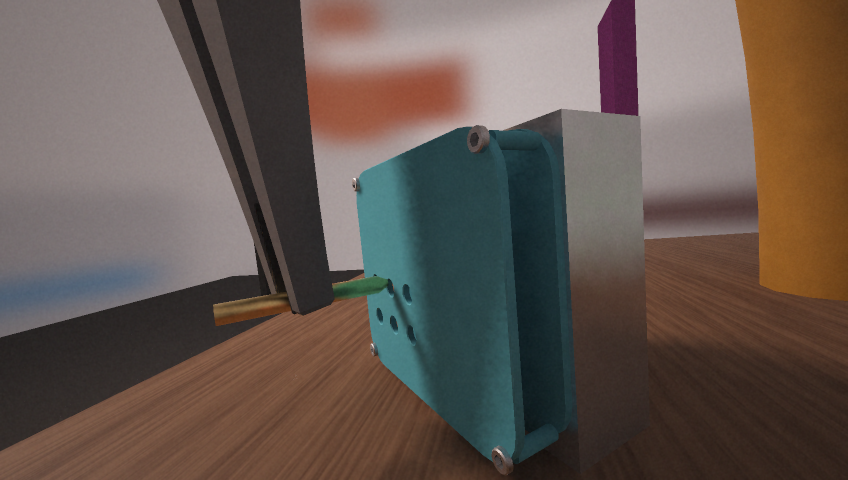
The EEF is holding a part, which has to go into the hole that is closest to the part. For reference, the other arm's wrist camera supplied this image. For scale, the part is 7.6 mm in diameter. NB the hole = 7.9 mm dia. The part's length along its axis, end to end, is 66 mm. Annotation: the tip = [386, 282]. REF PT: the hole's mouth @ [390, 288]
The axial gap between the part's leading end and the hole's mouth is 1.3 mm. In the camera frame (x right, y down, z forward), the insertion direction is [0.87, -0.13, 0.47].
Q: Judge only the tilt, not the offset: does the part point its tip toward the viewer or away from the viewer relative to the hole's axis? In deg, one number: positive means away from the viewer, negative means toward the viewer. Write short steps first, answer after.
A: If it were straight, the part would be seen about 68° from end-on
It's seen about 67° from end-on
Its rear end leans 68 - 67 = 1° toward the viewer, so its tip points away from the viewer
Answer: 1
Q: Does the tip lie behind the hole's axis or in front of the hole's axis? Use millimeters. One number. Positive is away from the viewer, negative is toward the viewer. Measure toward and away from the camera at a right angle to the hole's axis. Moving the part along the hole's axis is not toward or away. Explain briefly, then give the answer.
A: Tip at [386, 282], hole at [390, 288]
Gap along the axis ≈ 1.3 mm
Pushed straight in, it lands at [389, 282]
Its miss has a component of 0.5 px toward the viewer
Scale that way ≈ 0.84 px/mm
Offset = 0.5 / 0.84 = 0.6 mm
Answer: -0.6
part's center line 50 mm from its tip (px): [265, 305]
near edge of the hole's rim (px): [393, 287]
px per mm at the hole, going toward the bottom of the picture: 2.2
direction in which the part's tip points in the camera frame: [0.86, -0.11, 0.49]
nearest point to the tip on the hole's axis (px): [387, 288]
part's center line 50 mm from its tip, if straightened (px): [265, 306]
